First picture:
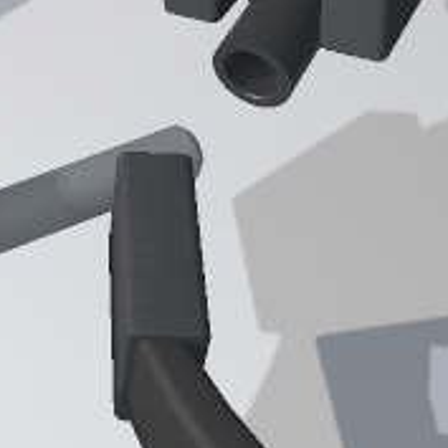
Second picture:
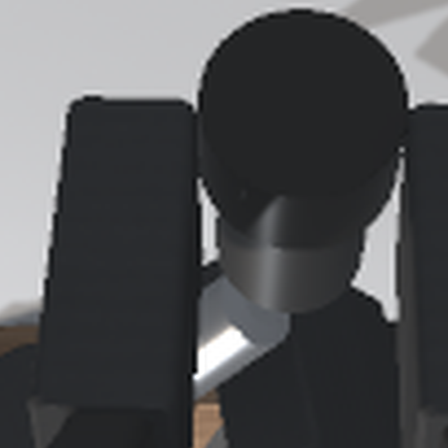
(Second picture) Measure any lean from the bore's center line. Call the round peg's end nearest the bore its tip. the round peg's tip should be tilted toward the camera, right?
yes
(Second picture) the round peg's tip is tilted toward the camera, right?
no
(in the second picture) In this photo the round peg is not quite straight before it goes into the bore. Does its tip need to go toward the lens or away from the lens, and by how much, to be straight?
Toward the lens, 10°
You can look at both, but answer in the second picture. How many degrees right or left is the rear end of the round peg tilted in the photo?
32° left.
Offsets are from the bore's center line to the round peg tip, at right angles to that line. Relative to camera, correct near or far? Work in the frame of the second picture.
Near
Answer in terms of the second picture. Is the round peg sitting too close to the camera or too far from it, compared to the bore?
Too far
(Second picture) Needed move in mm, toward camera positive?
1.0 mm
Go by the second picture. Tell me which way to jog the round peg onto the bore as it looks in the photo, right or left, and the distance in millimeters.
Right, 1.7 millimeters
